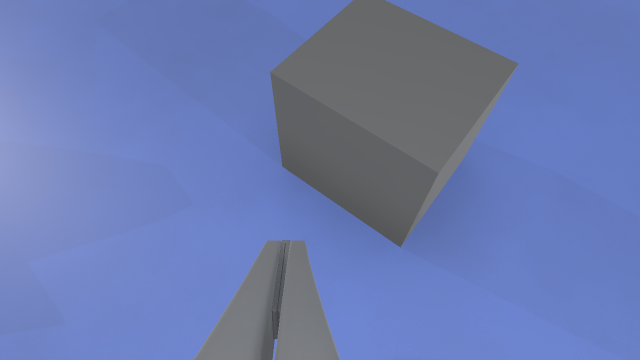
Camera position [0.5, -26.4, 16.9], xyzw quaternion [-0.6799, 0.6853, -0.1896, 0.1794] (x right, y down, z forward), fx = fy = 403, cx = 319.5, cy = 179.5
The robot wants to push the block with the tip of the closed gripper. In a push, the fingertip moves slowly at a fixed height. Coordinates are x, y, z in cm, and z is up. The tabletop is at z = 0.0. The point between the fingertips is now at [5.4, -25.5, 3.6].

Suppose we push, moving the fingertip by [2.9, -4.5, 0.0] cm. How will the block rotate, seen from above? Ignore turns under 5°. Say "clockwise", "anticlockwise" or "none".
anticlockwise

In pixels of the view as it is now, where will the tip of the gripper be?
[405, 179]

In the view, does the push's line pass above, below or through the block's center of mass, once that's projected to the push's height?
Below it

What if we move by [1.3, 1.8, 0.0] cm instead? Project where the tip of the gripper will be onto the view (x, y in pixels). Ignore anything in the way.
[238, 217]

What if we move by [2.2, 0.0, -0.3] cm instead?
[288, 200]

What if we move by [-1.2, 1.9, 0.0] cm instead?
[228, 285]
